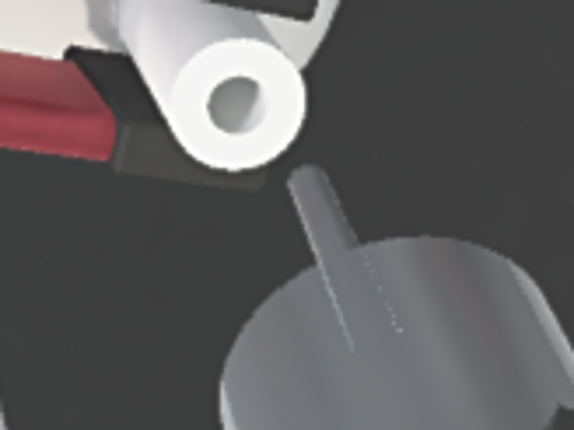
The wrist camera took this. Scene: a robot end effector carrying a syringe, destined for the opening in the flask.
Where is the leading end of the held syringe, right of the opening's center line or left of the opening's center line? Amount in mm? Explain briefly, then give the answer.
Leading end at (308, 181), opening at (238, 105)
Gap along the axis ≈ 13.5 mm
Pushed straight in, it lands at (261, 110)
Its miss has a component of 22.2 px right
Scale that way ≈ 11.95 px/mm
Offset = 22.2 / 11.95 = 1.9 mm
=> right, 1.9 mm
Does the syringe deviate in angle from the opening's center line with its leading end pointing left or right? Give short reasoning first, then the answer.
Leading end at (308, 181)
20 mm back along its center line: (377, 345)
If it were straight, that would be at (392, 309)
The difference has a component of 16.9 px left
At about 14.08 px/mm, that's 16.9 / 14.08 = 1.2 mm
Its tail end leans asin(1.2 / 20) = 3° that way, so its leading end points right
=> right
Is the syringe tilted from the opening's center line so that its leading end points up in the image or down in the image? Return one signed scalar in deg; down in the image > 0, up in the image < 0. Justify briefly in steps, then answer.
Leading end at (308, 181)
20 mm back along its center line: (377, 345)
If it were straight, that would be at (392, 309)
The difference has a component of 34.0 px down in the image
At about 12.19 px/mm, that's 34.0 / 12.19 = 2.8 mm
Its tail end leans asin(2.8 / 20) = 8° that way, so its leading end points up in the image
=> -8
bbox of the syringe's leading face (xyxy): [289, 165, 326, 197]
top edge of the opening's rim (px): (234, 76)
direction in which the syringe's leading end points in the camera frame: [-0.35, -0.70, 0.62]
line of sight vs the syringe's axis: 37 degrees
